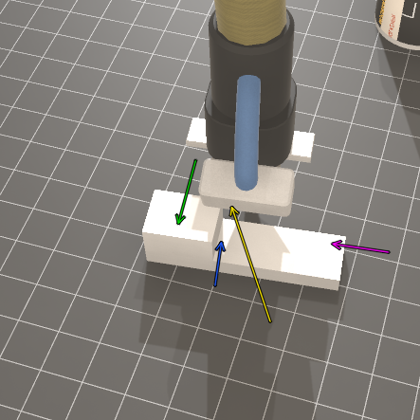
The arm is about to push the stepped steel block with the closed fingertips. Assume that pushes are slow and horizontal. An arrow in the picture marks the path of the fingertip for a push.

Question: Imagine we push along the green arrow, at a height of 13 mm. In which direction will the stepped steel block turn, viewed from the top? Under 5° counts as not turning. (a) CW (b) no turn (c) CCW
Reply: c
